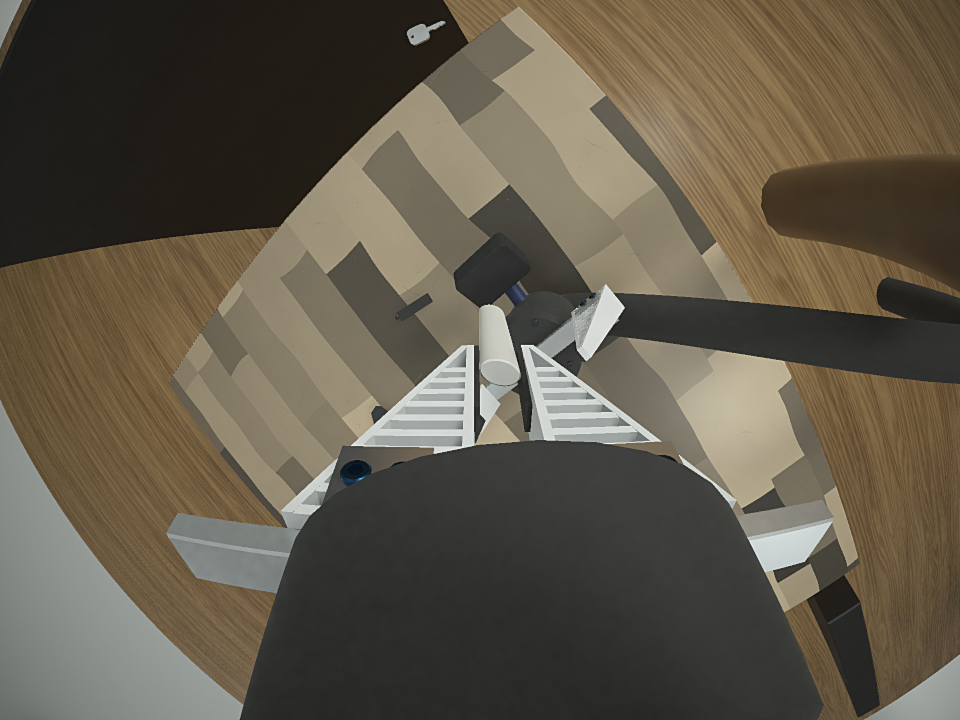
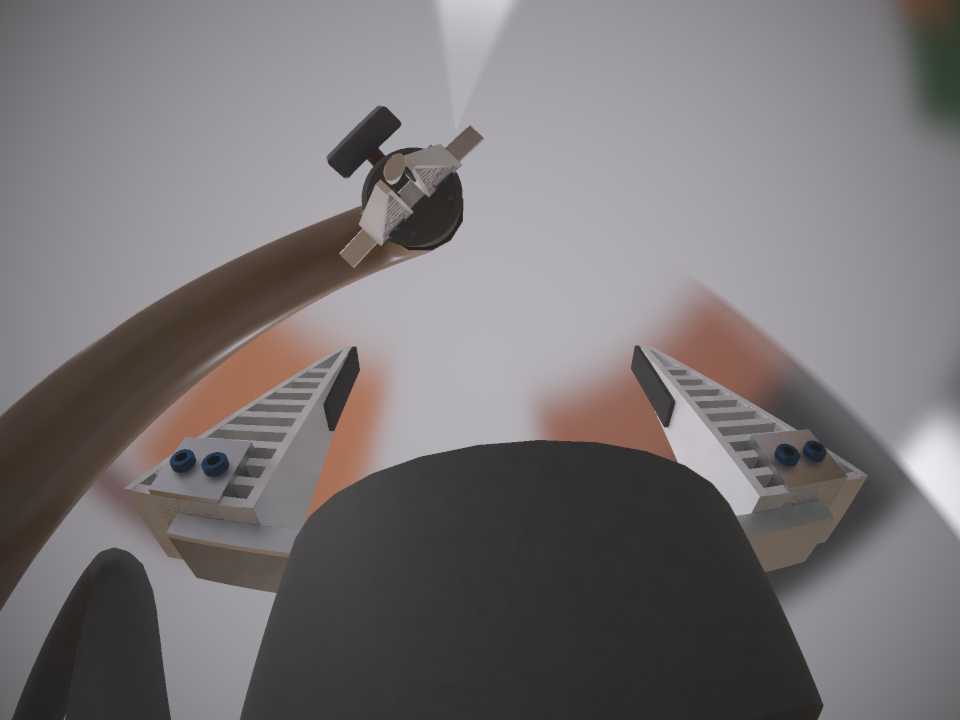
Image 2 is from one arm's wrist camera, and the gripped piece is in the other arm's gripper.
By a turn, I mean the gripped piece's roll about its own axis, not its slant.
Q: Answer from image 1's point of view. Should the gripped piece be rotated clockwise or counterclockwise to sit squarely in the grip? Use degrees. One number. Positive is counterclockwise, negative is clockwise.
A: 16
